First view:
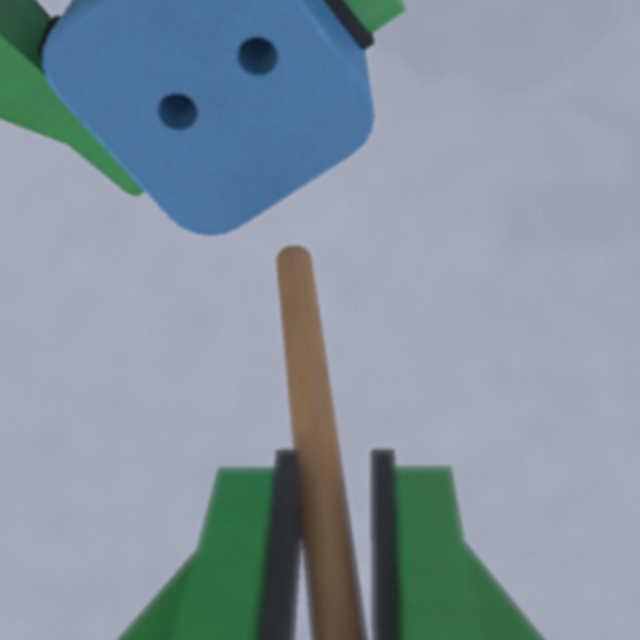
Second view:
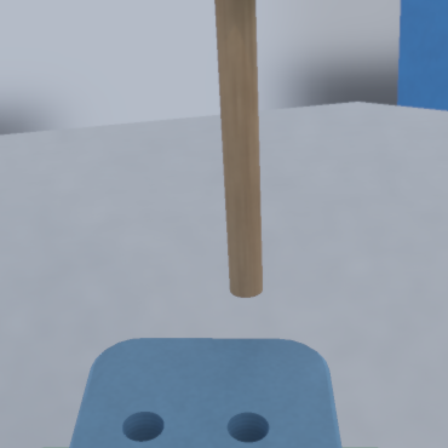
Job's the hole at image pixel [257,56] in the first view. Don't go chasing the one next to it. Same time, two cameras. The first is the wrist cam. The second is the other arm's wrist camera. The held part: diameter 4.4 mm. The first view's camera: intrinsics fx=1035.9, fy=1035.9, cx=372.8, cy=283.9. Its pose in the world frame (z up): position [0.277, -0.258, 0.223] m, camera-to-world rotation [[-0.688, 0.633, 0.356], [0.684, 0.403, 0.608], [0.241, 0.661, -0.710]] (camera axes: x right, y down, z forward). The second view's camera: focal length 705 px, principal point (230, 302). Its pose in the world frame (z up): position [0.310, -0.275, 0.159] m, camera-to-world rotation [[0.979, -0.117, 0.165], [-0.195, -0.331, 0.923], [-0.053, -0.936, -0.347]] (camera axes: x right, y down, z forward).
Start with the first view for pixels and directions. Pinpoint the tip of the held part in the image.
(293, 260)

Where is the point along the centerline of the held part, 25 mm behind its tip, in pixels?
(309, 389)

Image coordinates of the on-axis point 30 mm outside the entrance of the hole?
(245, 175)

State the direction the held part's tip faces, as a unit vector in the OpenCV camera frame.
[-0.13, -0.55, 0.82]

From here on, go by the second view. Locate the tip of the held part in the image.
(246, 289)

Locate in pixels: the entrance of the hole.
(143, 426)

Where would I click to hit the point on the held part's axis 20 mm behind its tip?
(240, 144)

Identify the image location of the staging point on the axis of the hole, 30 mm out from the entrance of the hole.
(118, 174)

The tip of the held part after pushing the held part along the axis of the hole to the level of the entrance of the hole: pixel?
(246, 308)

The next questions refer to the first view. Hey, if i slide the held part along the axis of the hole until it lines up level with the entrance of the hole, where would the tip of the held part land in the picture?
(294, 247)

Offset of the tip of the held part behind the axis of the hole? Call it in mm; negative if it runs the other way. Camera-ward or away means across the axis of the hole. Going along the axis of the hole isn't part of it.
24.6

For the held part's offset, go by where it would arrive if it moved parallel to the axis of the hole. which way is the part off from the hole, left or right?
right

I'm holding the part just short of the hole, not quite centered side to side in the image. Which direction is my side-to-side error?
Rightward.

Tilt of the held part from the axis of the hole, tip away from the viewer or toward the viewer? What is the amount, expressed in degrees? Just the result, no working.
toward, 1°

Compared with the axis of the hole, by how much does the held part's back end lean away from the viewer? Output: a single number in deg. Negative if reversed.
1

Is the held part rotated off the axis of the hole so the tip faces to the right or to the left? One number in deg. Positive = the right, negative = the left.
-4

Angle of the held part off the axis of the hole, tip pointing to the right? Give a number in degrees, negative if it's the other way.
-4
